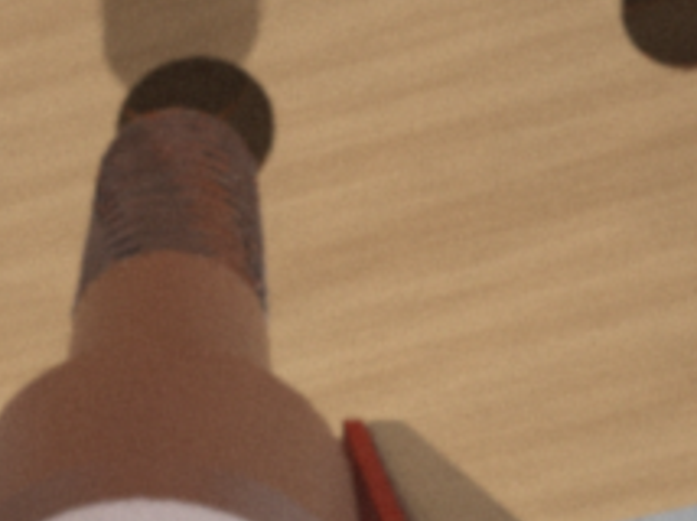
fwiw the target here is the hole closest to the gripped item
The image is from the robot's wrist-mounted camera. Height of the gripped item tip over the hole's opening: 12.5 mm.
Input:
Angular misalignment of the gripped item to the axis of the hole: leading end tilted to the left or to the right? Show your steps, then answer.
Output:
Leading end at [177, 180]
50 mm back along its center line: [165, 421]
If it were straight, that would be at [221, 419]
The difference has a component of 55.1 px to the left
At about 11.24 px/mm, that's 55.1 / 11.24 = 4.9 mm
Its tail end leans asin(4.9 / 50) = 6° that way, so its leading end points to the right
Answer: Right
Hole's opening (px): [195, 131]
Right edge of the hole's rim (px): [275, 115]
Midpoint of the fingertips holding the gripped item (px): [147, 479]
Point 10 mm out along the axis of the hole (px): [202, 163]
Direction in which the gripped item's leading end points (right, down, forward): [0.11, -0.44, 0.89]
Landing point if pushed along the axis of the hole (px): [169, 139]
